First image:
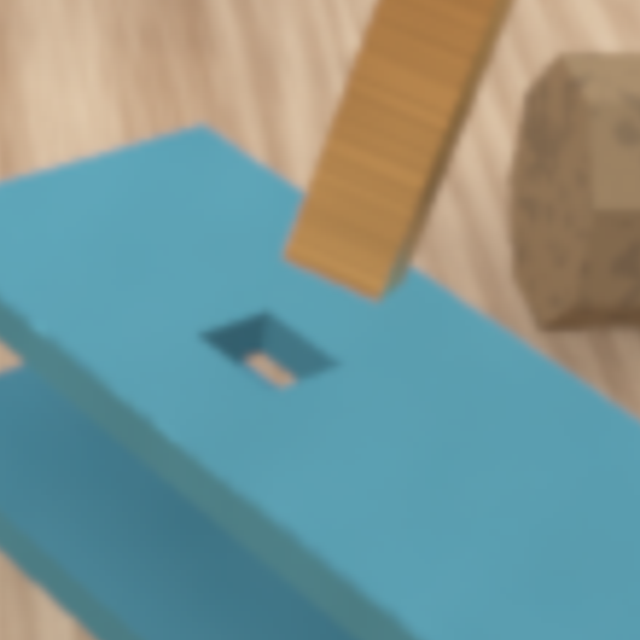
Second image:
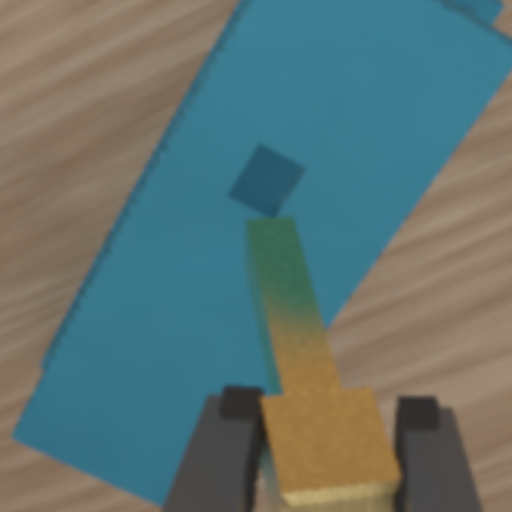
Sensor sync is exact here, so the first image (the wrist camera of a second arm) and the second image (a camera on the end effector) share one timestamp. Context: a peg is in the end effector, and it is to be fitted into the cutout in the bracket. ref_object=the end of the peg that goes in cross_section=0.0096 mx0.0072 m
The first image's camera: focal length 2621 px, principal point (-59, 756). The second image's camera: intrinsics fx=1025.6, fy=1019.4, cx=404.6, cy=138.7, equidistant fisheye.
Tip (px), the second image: (268, 242)
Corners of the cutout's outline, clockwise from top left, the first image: (196, 334), (267, 310), (342, 365), (270, 390)
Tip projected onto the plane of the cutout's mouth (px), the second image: (273, 212)
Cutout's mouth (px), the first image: (268, 349)
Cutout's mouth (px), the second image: (266, 182)
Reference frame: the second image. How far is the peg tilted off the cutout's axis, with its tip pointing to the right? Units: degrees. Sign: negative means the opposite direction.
-14
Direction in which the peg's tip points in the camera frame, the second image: [-0.25, -0.54, 0.81]
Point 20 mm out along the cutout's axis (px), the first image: (297, 152)
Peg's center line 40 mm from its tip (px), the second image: (318, 443)
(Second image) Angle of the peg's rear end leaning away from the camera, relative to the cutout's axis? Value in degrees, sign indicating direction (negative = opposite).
+6
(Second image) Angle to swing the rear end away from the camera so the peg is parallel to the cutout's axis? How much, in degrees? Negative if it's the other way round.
-6
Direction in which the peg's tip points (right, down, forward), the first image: [-0.26, 0.81, 0.53]
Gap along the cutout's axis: 9.4 mm
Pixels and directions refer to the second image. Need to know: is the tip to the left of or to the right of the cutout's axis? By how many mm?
Right, 1.9 mm
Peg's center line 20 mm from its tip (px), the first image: (423, 58)
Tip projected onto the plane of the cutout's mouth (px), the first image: (327, 361)
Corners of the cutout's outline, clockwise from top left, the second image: (259, 142), (307, 168), (273, 220), (226, 196)
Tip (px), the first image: (342, 271)
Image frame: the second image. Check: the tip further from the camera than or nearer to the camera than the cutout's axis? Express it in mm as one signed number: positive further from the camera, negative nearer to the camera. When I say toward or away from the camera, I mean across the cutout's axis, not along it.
+5.2
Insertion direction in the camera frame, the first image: [-0.04, 0.76, 0.65]
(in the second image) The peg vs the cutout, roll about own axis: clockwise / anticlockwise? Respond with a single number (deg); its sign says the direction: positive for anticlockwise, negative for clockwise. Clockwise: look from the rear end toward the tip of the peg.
+27
